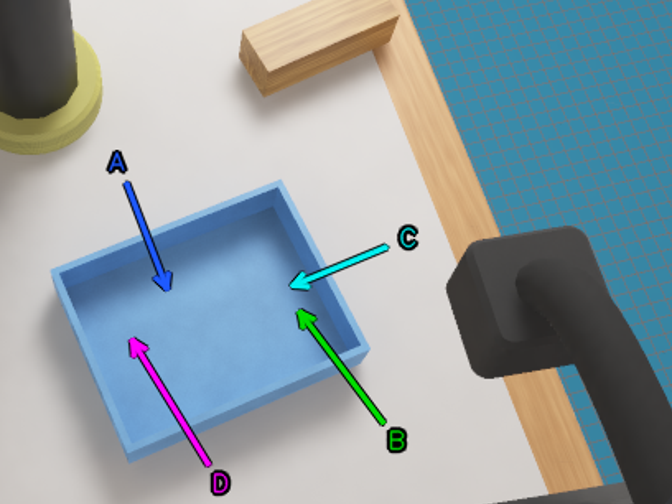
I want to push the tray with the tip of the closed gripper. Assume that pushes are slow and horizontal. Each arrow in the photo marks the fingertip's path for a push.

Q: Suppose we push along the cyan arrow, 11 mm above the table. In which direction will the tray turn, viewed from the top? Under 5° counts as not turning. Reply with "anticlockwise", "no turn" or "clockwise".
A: no turn

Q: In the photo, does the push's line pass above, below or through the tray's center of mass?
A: Through it

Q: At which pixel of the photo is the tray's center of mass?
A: (206, 320)

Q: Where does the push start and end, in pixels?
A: From (385, 247) to (293, 285)
